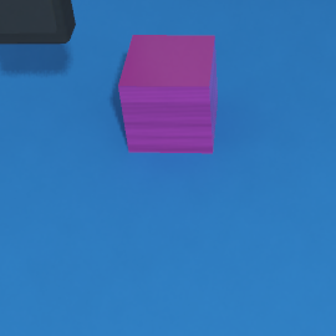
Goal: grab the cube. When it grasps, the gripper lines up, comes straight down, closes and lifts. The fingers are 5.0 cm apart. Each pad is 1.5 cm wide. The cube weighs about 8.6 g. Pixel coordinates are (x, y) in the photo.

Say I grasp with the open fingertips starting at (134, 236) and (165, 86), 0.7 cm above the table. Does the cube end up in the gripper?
No.
